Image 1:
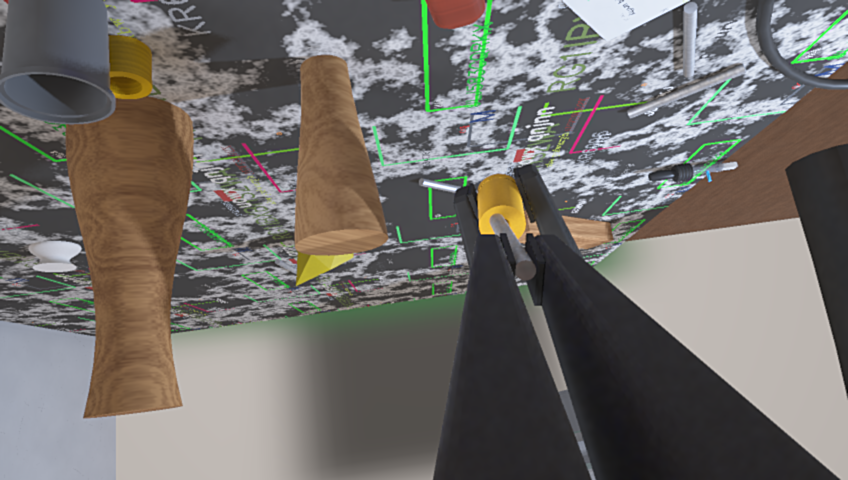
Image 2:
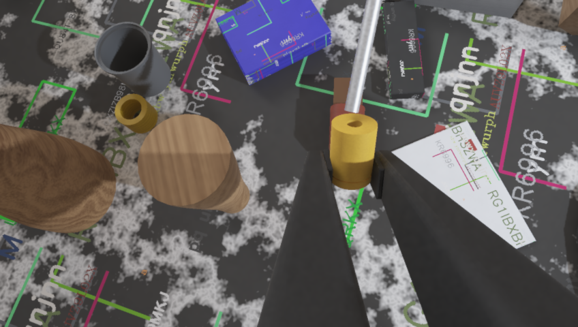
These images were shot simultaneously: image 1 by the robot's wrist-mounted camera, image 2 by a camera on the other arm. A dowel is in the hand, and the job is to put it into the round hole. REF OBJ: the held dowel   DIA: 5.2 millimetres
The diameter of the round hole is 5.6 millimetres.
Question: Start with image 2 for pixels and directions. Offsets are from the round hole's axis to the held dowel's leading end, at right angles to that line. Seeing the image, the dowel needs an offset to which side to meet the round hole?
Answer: The right
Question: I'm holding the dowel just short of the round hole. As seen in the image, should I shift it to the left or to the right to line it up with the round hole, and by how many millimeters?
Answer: To the right, 1.5 mm
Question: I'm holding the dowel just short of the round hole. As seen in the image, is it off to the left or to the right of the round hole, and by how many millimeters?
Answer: To the left, 1.5 mm
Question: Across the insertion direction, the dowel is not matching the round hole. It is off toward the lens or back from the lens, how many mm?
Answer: Back from the lens, 4.1 mm.
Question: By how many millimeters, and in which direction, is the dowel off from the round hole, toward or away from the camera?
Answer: 4.1 mm away from the camera
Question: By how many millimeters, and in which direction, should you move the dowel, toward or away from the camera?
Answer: 4.1 mm toward the camera
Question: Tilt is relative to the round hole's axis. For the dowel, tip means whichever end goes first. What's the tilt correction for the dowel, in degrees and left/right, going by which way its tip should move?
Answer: 6.8° right
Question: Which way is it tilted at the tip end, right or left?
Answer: left
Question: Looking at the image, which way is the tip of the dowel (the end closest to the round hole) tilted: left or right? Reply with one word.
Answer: left
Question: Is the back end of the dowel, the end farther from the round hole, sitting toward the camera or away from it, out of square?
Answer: Away from it
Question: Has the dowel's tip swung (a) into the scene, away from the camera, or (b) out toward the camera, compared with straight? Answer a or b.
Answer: b
